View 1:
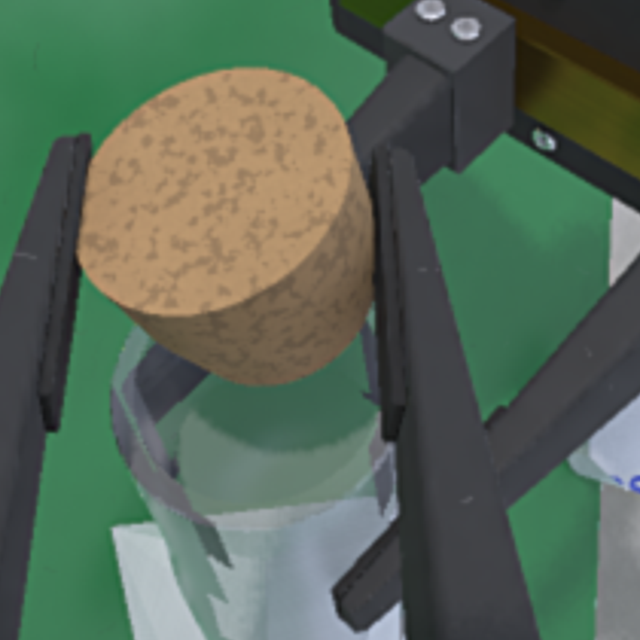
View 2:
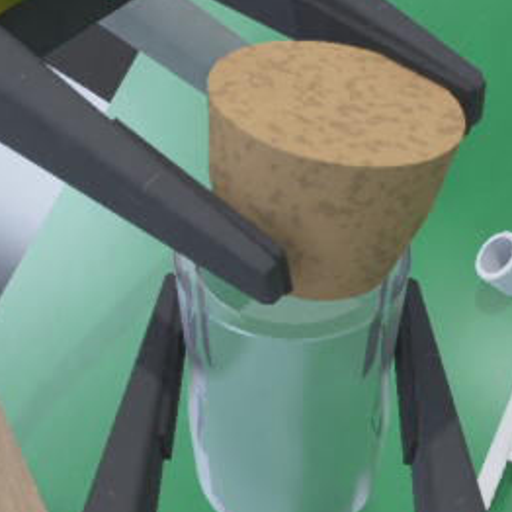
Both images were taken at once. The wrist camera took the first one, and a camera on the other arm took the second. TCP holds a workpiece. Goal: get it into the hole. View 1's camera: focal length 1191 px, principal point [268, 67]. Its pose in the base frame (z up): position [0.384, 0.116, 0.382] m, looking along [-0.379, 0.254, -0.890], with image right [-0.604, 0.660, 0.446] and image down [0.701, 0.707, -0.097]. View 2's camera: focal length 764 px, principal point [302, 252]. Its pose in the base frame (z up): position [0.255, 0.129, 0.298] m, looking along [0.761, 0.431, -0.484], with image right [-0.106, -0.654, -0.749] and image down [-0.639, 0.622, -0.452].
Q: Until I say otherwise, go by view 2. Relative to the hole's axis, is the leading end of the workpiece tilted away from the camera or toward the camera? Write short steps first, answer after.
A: If it were straight, the workpiece would be seen about 44° from end-on
It's seen about 53° from end-on
Its tail end leans 53 - 44 = 9° away from the camera, so its leading end points toward the camera
=> Toward

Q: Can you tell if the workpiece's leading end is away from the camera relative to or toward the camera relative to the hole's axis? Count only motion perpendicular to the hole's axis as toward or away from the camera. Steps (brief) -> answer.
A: View 2: leading end at [308, 241], hole at [292, 245]
View 1: leading end at [277, 291], hole at [257, 379]
Let g be the gap along the axis, d the offset away from view 2's camera, and s the offset to the right in view 2
s ≈ 2.6 mm
In view 2 it looks 0.6 mm out along the axis: 0.69 g + 0.72 d - 0.01 s = 0.6
In view 1 it looks 9.8 mm out along the axis: 0.5 g - 0.41 d + 0.76 s = 9.8
Solving: g = 9.2 mm, d = -7.9 mm
=> Toward

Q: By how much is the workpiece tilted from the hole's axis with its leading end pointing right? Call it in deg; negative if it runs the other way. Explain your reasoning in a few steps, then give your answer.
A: Leading end at [308, 241]
20 mm back along its center line: [331, 127]
If it were straight, that would be at [313, 137]
The difference has a component of 18.2 px right
At about 7.39 px/mm, that's 18.2 / 7.39 = 2.5 mm
Its tail end leans asin(2.5 / 20) = 7° that way, so its leading end points left
=> -7

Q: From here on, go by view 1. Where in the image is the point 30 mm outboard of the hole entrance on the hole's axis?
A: [218, 249]

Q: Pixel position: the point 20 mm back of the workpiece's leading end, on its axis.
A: [222, 205]

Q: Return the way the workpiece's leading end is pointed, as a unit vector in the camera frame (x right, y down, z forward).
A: [0.33, 0.64, 0.70]

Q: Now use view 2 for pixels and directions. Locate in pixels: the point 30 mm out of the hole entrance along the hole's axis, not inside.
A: [296, 97]

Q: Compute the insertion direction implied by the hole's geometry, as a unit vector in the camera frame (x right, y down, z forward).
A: [-0.03, 0.69, 0.73]

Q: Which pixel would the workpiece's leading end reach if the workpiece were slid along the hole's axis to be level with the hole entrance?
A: [306, 281]

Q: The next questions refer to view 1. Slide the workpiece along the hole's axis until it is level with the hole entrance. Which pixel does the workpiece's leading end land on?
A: [286, 328]

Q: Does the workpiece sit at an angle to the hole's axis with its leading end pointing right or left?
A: Right

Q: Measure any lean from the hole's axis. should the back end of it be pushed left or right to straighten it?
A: right

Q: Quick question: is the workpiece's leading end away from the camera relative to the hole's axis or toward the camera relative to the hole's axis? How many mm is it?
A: Away, 6.2 mm

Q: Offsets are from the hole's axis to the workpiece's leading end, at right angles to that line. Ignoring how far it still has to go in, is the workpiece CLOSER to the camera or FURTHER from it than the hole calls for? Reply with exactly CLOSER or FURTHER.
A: FURTHER
